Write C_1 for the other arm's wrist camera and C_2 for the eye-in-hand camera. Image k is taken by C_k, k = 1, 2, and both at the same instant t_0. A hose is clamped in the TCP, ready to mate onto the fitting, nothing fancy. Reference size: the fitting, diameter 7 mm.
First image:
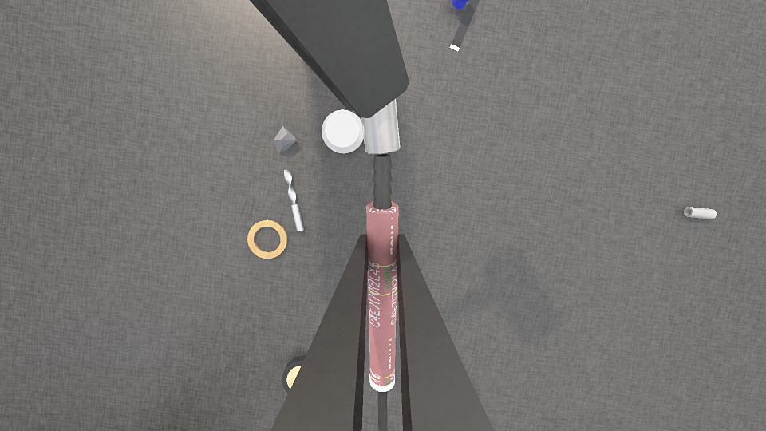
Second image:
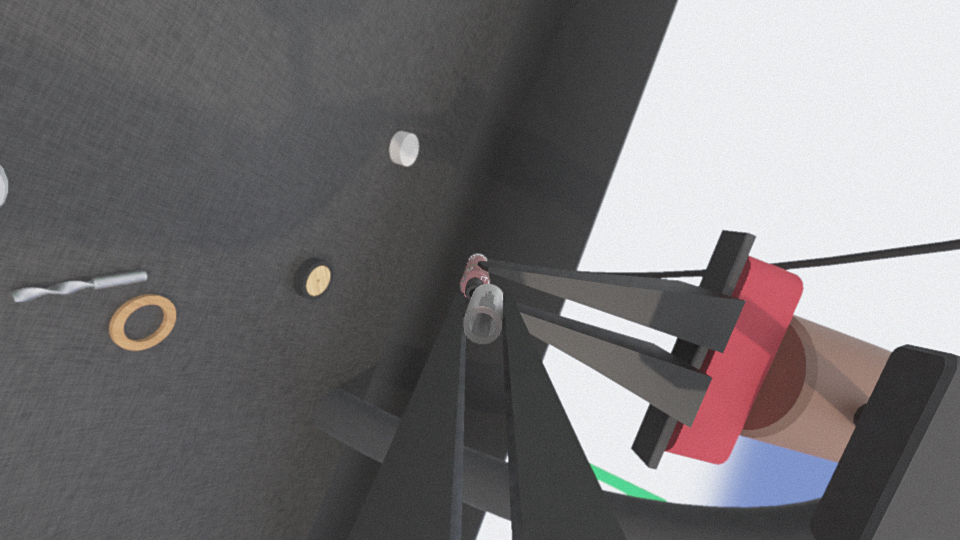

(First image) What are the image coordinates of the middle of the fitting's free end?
[382, 155]
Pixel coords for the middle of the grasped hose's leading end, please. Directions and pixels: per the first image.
[382, 150]
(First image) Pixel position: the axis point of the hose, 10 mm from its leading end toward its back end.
[379, 118]
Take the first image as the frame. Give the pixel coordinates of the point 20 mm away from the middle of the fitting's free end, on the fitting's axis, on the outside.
[382, 93]
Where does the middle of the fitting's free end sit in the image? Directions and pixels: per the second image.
[474, 293]
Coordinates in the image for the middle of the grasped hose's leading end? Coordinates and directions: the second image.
[488, 299]
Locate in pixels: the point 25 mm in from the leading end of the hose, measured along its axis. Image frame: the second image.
[482, 322]
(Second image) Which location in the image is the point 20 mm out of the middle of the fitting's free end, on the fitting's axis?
[472, 303]
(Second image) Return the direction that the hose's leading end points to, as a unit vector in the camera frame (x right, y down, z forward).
[0.08, -0.21, 0.98]
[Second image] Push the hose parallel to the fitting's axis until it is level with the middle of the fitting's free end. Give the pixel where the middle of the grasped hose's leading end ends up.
[487, 298]
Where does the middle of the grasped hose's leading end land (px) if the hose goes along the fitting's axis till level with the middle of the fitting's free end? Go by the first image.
[382, 159]
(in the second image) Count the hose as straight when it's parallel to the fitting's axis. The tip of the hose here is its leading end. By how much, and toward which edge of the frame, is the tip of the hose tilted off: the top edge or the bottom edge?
5.4° toward the top edge
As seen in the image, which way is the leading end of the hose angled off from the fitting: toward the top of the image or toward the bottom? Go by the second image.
top
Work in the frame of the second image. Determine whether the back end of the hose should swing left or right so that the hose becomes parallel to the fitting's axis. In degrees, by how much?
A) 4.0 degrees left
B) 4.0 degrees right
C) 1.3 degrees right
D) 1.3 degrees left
B
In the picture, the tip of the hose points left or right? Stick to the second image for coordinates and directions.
right
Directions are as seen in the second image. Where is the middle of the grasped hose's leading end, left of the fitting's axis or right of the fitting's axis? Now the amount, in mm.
Right, 4.9 mm
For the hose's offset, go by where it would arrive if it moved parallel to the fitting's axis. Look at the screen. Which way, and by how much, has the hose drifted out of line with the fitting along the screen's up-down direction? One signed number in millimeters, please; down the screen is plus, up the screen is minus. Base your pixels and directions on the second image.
+1.6 mm
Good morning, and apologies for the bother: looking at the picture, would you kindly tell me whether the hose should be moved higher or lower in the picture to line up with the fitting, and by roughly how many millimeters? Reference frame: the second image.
Higher, by 1.6 mm
